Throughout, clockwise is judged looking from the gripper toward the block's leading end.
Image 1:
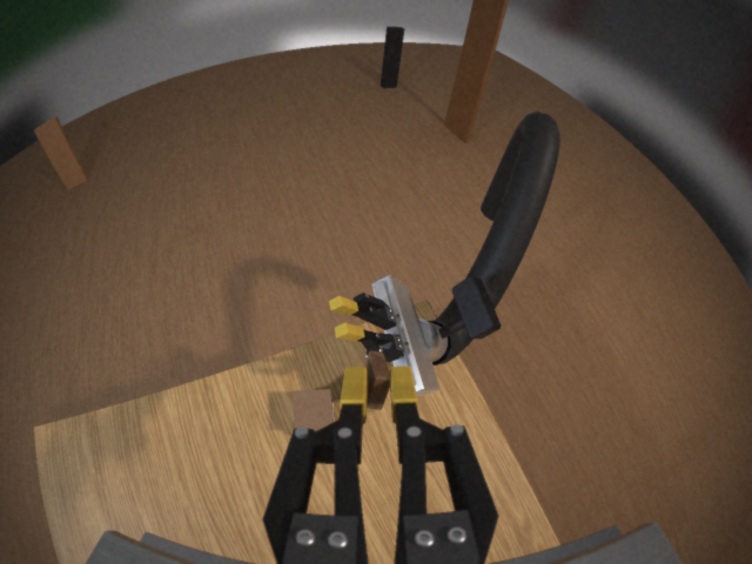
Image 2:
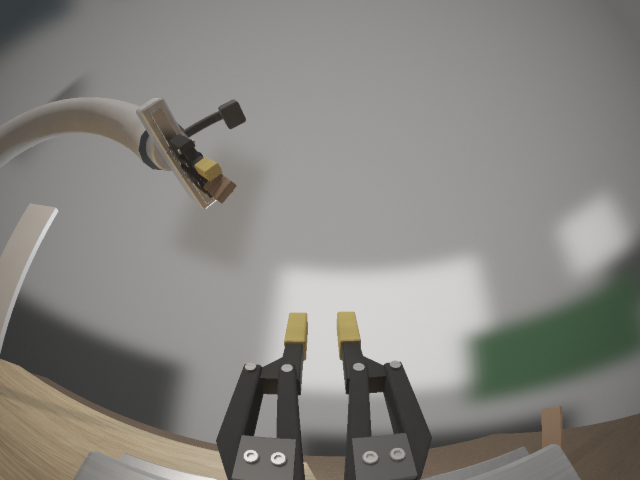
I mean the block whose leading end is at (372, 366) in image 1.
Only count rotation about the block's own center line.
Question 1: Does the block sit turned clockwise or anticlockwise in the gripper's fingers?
clockwise
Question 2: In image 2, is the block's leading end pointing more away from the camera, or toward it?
toward
